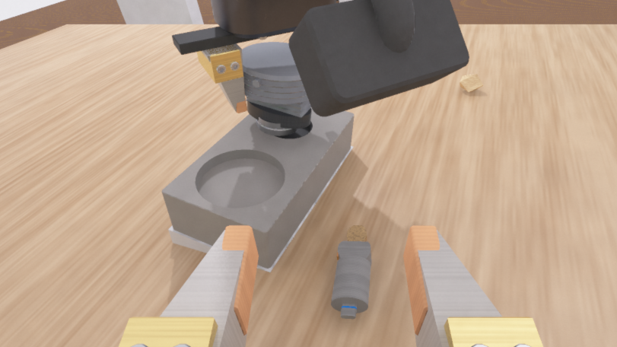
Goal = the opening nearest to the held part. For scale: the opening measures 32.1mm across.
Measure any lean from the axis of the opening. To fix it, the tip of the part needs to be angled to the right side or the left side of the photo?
It needs to be angled to the right side.
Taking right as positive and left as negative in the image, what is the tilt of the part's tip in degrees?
-3°
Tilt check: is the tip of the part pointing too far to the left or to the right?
left
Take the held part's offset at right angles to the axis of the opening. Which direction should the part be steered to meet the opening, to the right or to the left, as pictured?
It should be steered to the right.
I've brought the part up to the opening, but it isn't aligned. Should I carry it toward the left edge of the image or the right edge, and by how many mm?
The right edge, 8.1 mm
